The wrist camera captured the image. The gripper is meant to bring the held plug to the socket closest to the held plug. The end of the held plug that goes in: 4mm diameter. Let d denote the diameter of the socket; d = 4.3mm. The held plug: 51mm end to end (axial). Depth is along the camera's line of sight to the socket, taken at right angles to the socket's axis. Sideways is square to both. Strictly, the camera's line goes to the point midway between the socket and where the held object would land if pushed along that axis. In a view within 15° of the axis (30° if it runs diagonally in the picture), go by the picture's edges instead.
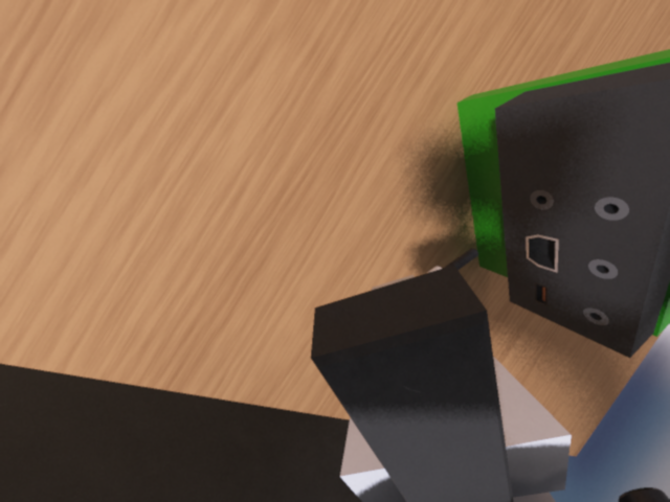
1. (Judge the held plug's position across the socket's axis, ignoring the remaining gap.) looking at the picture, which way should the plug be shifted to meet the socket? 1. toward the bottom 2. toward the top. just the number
2
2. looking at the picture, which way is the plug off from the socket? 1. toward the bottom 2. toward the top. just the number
1
